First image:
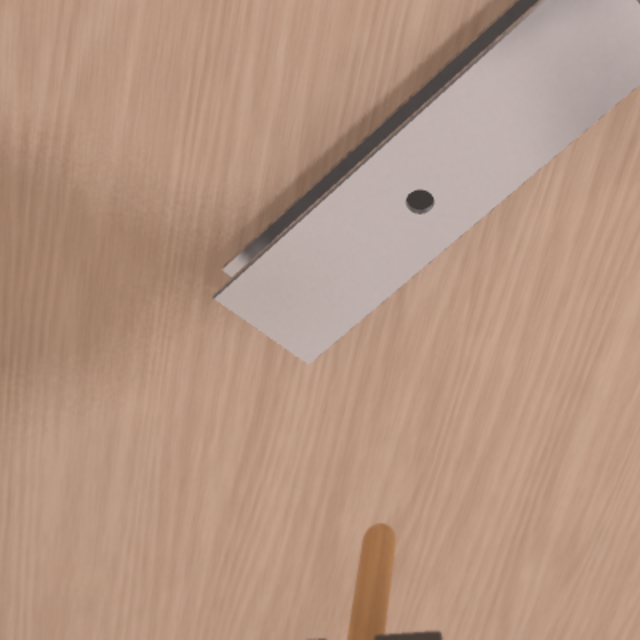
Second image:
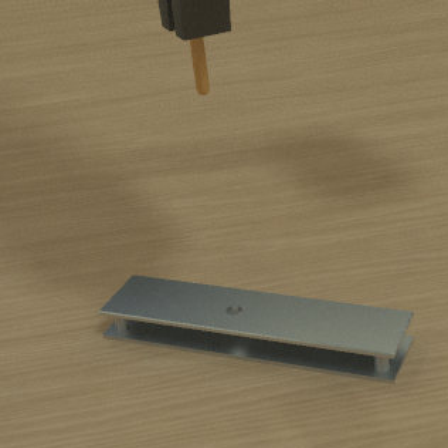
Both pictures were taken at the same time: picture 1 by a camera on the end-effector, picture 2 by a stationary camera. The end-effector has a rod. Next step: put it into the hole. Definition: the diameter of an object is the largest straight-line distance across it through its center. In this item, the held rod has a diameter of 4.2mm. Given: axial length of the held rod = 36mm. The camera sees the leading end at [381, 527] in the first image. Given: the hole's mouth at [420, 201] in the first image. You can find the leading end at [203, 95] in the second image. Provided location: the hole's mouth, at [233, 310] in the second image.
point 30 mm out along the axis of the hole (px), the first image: [416, 295]
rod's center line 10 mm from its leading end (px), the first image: [370, 601]
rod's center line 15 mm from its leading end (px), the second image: [197, 45]
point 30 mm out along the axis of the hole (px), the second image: [224, 232]
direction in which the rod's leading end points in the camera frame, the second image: [0.10, 0.86, 0.50]
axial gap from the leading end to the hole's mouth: 75.6 mm
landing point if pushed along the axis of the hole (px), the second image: [228, 306]
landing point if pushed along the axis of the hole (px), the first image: [403, 205]
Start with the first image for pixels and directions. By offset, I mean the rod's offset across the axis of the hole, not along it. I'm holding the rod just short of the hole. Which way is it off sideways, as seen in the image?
Left.
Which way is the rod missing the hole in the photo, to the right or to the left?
It's missing it to the left.
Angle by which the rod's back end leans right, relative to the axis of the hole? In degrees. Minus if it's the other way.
-3
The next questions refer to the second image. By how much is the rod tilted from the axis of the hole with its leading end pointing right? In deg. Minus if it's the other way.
1
